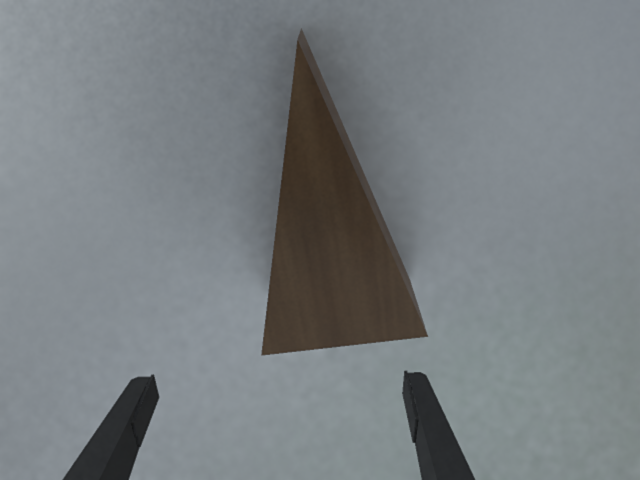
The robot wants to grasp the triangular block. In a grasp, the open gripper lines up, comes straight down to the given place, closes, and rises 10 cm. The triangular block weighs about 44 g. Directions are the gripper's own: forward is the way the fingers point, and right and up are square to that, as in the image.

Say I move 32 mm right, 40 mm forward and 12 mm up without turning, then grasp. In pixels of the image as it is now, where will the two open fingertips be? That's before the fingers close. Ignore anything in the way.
(296, 253) and (490, 250)

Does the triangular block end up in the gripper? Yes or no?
No

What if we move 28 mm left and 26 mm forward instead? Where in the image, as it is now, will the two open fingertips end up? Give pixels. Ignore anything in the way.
(84, 320) and (289, 316)

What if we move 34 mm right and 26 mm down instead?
(306, 455) and (528, 452)

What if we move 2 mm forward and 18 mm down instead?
(171, 430) and (396, 427)
